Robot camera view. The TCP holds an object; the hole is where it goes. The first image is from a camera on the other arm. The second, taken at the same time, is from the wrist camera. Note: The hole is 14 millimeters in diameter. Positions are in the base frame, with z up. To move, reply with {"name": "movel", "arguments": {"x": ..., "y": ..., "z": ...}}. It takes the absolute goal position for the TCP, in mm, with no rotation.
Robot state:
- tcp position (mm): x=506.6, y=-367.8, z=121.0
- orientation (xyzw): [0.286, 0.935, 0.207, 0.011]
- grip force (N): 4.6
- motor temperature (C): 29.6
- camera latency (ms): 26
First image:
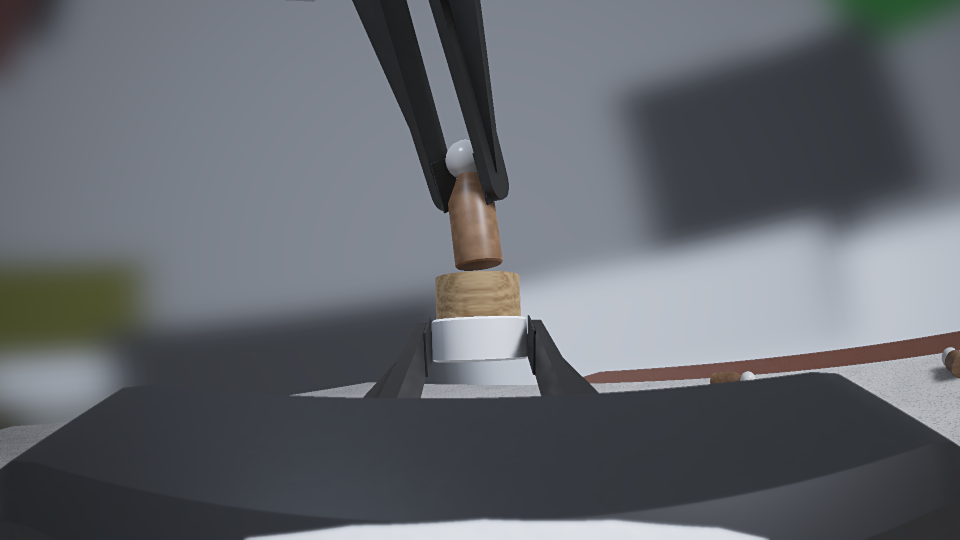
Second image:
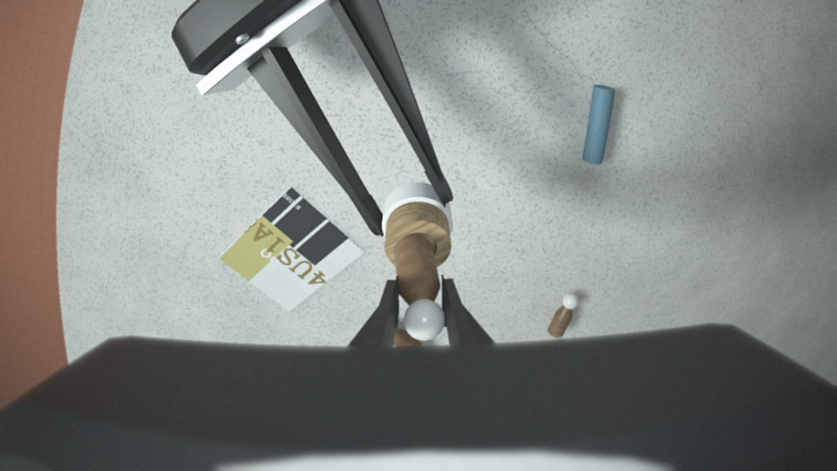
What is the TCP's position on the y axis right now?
-367.8 mm

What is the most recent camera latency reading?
26 ms
